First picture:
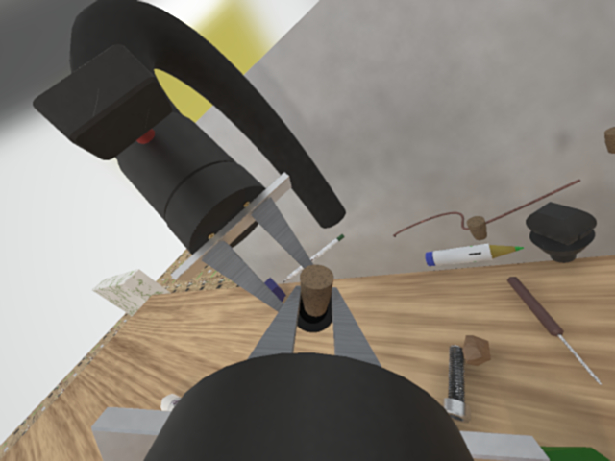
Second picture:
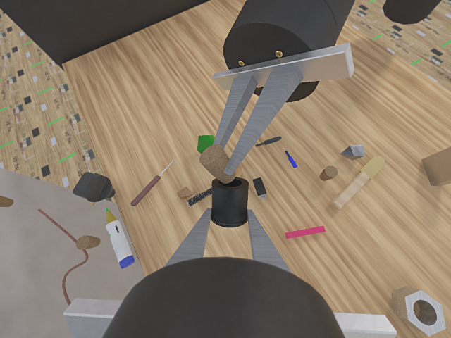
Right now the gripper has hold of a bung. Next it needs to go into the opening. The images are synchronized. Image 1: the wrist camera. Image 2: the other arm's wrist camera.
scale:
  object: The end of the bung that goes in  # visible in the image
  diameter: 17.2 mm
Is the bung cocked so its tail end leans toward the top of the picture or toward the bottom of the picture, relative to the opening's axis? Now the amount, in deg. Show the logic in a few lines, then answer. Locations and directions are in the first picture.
Leading end at x=315, y=306
20 mm back along its center line: x=316, y=283
If it were straight, that would be at x=316, y=308
The difference has a component of 25.2 px toward the top of the picture
At about 1.94 px/mm, that's 25.2 / 1.94 = 13.0 mm
Its tail end leans asin(13.0 / 20) = 41° that way, so its leading end points toward the bottom of the picture
Final answer: 41° up
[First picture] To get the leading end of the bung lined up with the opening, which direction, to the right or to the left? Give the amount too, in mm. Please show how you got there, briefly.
Leading end at x=315, y=306, opening at x=312, y=308
Gap along the axis ≈ 4.3 mm
Pushed straight in, it lands at x=315, y=306
Its miss has a component of 2.5 px to the right
Scale that way ≈ 1.63 px/mm
Offset = 2.5 / 1.63 = 1.5 mm
Final answer: 1.5 mm left
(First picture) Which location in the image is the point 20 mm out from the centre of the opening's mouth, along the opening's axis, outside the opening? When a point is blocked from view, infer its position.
x=313, y=310
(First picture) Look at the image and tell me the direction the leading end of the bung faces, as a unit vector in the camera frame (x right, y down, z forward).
[-0.01, 0.82, 0.57]
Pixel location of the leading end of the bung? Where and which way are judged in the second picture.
x=228, y=176
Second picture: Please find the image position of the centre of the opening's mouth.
x=230, y=182
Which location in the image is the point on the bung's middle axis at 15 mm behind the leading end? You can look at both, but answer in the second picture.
x=218, y=164
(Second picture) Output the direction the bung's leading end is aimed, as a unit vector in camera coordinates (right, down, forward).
[0.47, 0.62, 0.63]
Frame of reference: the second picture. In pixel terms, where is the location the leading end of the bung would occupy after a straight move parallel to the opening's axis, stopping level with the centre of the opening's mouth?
x=228, y=182
